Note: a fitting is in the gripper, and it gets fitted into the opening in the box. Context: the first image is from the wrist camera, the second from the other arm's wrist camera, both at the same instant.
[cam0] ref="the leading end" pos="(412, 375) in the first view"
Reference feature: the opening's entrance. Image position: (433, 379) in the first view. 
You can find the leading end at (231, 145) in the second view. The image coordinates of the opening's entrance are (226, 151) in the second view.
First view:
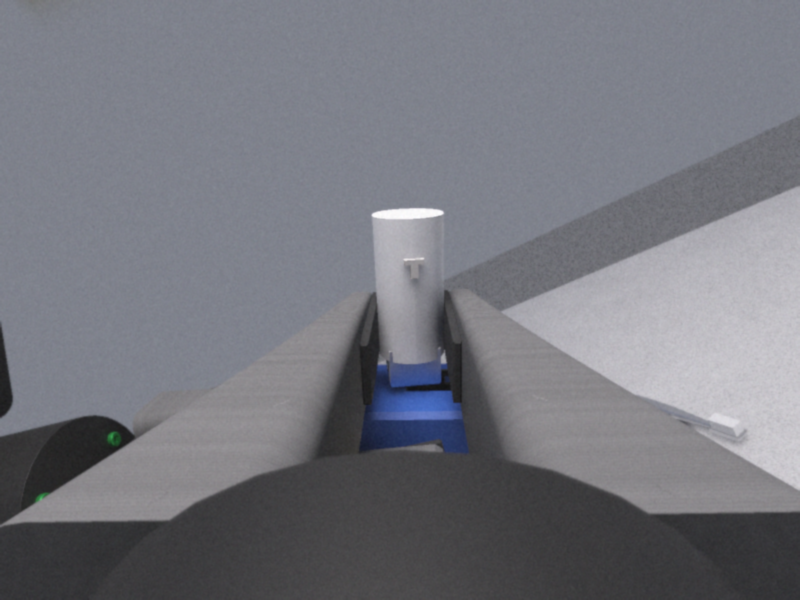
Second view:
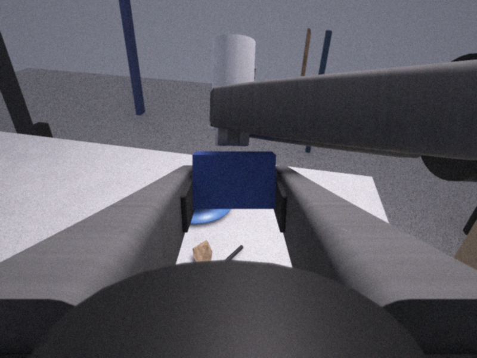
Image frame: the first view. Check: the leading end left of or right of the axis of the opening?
left
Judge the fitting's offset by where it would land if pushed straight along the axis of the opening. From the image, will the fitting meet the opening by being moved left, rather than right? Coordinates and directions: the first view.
No
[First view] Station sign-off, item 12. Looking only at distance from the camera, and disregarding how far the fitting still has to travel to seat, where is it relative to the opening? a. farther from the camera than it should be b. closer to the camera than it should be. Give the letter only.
b
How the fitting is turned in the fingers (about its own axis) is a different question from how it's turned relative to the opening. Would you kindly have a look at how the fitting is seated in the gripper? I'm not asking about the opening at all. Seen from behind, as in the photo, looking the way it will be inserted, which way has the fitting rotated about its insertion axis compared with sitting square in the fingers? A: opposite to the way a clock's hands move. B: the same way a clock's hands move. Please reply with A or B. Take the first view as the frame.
A
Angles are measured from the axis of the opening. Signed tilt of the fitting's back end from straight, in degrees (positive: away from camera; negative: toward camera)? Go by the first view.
-2°
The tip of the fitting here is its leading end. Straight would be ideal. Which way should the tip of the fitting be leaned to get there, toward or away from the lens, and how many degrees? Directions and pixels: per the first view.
Toward the lens, 2°
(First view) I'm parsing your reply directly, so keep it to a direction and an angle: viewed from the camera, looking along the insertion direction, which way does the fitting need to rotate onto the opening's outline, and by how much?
clockwise 9°
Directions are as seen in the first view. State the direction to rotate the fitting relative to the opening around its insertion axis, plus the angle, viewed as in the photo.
clockwise, 9°
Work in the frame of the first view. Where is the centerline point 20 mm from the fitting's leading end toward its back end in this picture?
(410, 310)
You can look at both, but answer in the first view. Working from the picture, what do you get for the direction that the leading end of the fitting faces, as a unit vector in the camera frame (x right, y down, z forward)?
[0.04, 0.96, 0.29]
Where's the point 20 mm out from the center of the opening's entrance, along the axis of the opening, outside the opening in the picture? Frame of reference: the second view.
(226, 110)
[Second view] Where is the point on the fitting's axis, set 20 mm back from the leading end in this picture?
(232, 103)
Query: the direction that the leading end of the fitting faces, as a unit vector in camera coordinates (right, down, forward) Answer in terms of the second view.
[-0.03, 1.00, 0.09]
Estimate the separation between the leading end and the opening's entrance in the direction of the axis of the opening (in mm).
2.6 mm
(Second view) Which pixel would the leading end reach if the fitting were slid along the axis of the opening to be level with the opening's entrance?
(231, 151)
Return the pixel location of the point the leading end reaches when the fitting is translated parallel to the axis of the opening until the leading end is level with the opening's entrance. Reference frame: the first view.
(412, 383)
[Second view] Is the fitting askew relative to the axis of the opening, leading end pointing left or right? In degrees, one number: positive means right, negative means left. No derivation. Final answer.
-2
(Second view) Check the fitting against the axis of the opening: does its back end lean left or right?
right
